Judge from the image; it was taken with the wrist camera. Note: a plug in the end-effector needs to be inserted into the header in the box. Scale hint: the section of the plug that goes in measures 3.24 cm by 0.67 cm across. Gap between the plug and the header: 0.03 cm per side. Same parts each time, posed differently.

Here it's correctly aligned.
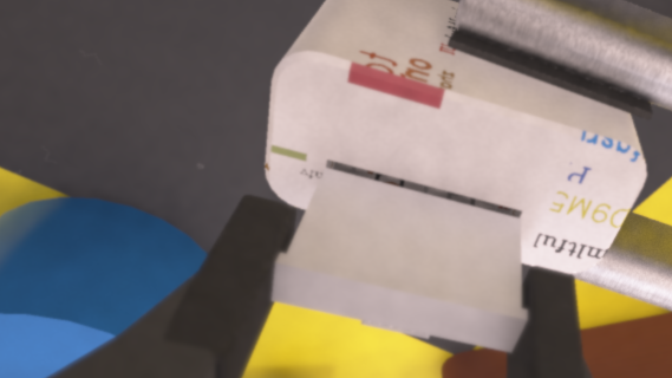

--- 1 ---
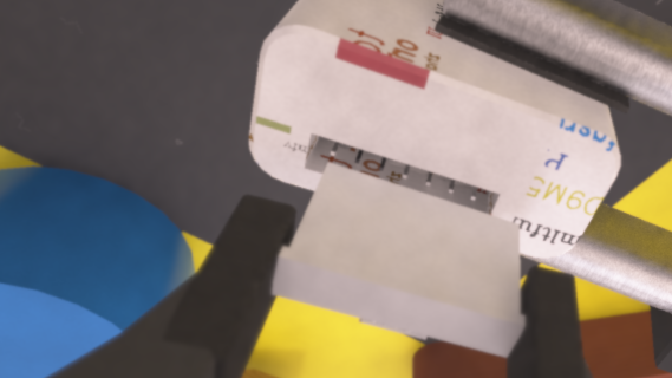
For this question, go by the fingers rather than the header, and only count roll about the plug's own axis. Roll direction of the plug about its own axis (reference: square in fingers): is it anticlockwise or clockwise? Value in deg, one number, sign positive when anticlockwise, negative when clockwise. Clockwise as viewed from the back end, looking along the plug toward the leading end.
-4
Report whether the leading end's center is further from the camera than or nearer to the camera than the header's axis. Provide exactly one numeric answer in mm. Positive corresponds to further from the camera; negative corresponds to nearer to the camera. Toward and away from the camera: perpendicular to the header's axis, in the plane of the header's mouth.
0
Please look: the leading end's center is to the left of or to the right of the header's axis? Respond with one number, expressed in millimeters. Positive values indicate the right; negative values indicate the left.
4
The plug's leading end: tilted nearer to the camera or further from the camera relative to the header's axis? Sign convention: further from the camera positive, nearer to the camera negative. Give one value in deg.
0
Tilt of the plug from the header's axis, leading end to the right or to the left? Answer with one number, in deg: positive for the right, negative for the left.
0
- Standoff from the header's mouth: 6 mm

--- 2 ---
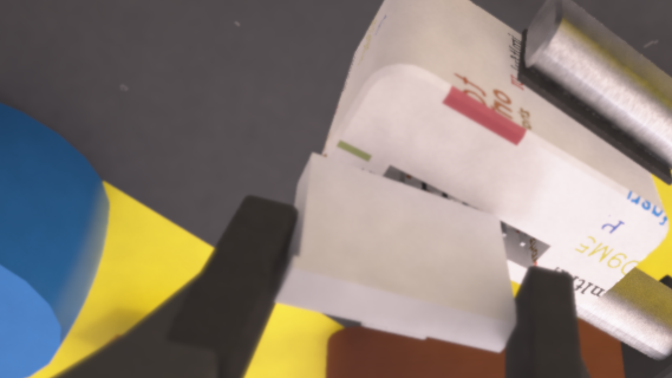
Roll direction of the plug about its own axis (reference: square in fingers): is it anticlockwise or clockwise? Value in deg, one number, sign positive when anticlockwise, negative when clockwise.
-14
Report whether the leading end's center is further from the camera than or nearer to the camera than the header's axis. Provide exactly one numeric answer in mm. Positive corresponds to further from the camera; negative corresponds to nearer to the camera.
-6
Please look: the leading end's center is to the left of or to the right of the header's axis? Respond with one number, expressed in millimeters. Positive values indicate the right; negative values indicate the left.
-10
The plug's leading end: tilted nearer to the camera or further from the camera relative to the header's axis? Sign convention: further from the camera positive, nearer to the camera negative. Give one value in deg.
-4
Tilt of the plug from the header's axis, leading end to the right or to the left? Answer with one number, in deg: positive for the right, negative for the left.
-6
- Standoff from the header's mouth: 3 mm

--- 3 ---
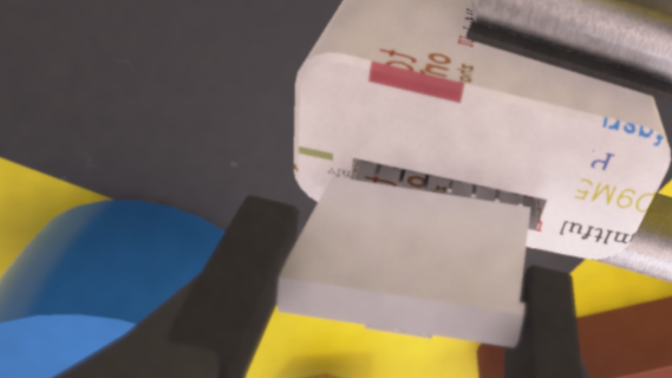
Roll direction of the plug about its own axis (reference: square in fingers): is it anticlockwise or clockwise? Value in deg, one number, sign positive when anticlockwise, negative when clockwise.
11
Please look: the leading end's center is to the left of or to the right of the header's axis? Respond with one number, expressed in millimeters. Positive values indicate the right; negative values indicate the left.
-3
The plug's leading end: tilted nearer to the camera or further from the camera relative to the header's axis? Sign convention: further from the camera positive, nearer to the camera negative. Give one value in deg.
-1
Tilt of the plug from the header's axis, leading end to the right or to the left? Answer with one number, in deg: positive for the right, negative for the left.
4
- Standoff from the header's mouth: 4 mm

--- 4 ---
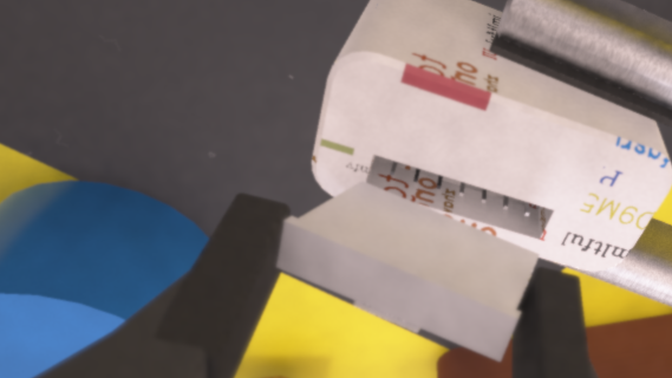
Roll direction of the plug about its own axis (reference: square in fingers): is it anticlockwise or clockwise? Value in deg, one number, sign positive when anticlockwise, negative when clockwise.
-2
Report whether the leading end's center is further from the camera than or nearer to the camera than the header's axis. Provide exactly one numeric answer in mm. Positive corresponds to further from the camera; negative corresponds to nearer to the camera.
3
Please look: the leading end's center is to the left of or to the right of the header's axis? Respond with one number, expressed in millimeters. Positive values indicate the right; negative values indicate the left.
-2
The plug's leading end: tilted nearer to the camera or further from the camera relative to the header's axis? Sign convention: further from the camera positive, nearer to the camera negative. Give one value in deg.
17
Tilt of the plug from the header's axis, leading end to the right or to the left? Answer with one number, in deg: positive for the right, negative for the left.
14
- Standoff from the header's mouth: 7 mm

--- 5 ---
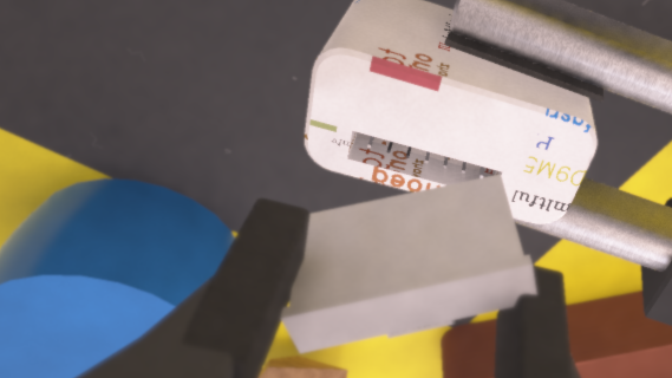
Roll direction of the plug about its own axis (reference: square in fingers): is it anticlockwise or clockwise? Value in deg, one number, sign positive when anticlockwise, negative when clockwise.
26
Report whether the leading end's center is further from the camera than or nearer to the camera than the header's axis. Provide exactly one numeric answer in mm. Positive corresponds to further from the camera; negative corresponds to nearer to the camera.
-11
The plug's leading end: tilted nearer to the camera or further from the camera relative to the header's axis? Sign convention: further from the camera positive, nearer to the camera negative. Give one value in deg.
3
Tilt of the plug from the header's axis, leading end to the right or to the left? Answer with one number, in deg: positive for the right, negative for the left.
-9
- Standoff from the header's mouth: 32 mm
